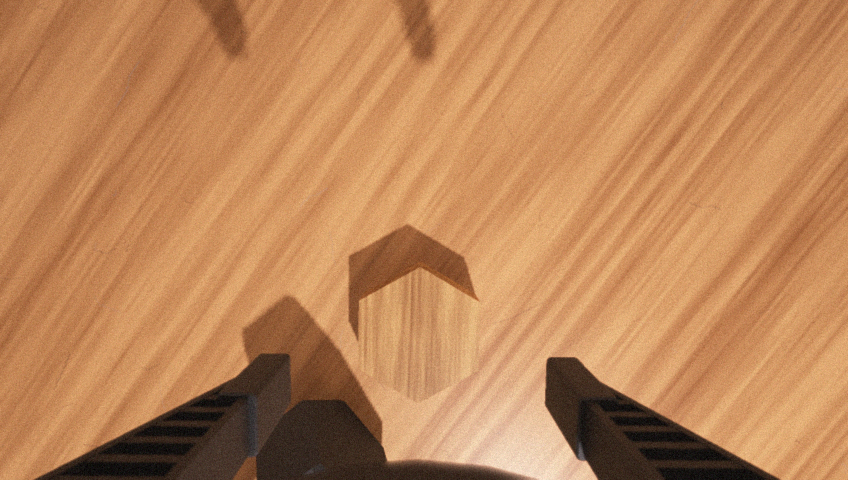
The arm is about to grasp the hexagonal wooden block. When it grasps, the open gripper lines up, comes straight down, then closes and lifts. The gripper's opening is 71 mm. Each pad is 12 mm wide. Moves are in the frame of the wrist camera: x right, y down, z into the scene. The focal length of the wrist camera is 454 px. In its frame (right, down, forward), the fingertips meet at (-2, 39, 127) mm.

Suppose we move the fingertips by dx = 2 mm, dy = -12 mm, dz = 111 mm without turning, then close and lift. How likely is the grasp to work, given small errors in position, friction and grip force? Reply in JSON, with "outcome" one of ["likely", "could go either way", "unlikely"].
{"outcome": "likely"}

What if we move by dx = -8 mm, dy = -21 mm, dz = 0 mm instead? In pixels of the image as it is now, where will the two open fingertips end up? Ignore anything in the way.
(263, 302) and (517, 305)

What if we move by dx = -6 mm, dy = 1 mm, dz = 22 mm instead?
(292, 362) and (509, 364)

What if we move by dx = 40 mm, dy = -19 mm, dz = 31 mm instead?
(431, 296) and (634, 299)

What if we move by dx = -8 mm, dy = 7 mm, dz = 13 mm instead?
(278, 388) and (508, 391)

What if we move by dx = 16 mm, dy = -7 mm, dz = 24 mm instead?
(361, 335) and (574, 338)

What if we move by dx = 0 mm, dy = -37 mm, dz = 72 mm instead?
(339, 244) and (501, 246)

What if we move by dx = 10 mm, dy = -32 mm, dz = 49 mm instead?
(354, 257) and (537, 260)

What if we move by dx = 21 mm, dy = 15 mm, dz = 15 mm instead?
(371, 411) and (597, 414)
